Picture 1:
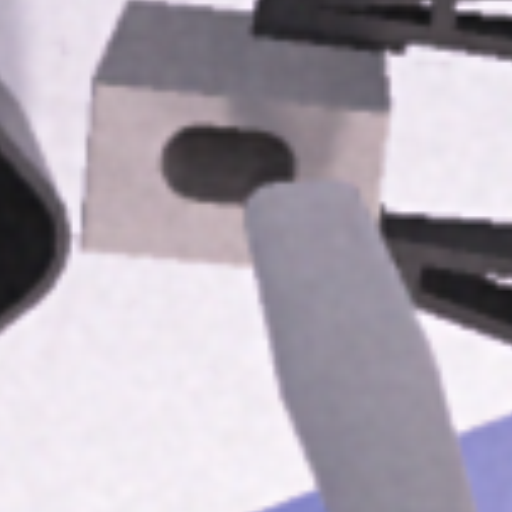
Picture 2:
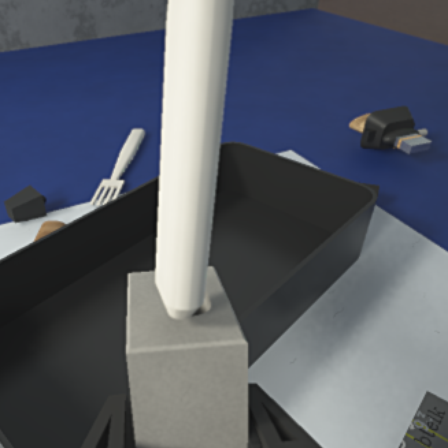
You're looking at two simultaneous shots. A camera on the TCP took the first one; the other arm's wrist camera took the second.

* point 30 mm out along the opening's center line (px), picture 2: (179, 161)
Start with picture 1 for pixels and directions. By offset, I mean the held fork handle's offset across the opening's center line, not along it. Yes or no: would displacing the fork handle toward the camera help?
Yes
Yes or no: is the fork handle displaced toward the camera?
No
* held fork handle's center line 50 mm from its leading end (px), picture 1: (356, 372)
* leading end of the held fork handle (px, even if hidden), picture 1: (301, 204)
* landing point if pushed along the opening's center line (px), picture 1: (301, 194)
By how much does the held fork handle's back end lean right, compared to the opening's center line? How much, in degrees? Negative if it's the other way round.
6
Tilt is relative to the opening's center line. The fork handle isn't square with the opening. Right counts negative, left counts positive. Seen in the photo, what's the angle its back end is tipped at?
-6°
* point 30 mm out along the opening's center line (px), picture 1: (211, 274)
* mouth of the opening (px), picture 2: (186, 298)
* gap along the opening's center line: 2.8 mm
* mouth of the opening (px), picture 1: (228, 166)
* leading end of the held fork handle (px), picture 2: (177, 306)
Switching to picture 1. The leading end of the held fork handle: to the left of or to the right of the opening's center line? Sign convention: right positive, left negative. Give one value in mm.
8.8
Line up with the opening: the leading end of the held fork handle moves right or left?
left
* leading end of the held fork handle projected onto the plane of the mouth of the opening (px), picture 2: (178, 319)
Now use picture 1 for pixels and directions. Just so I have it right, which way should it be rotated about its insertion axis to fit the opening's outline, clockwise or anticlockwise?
Clockwise
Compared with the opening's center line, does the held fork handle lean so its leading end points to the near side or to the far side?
far side
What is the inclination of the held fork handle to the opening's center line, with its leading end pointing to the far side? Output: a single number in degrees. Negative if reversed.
6
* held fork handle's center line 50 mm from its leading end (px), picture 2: (197, 27)
